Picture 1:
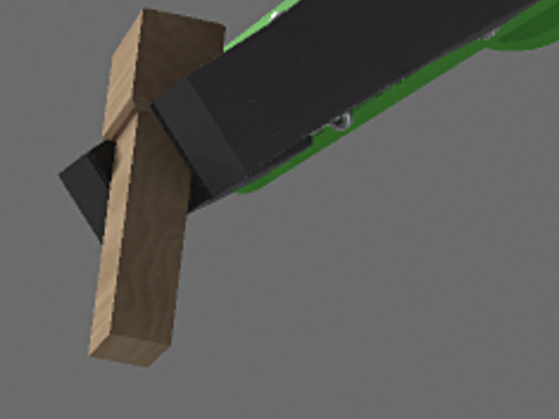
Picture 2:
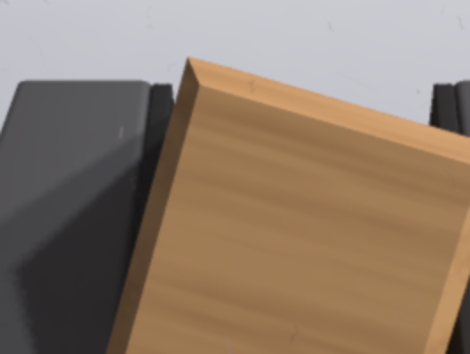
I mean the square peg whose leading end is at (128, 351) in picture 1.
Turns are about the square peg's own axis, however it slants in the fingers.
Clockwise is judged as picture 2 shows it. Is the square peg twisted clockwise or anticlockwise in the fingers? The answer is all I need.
clockwise
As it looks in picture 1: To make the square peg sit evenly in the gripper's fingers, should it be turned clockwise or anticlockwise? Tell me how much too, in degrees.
clockwise, 16°
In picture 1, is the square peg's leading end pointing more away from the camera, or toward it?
toward
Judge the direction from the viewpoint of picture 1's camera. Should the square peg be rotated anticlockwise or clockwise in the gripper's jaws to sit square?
clockwise
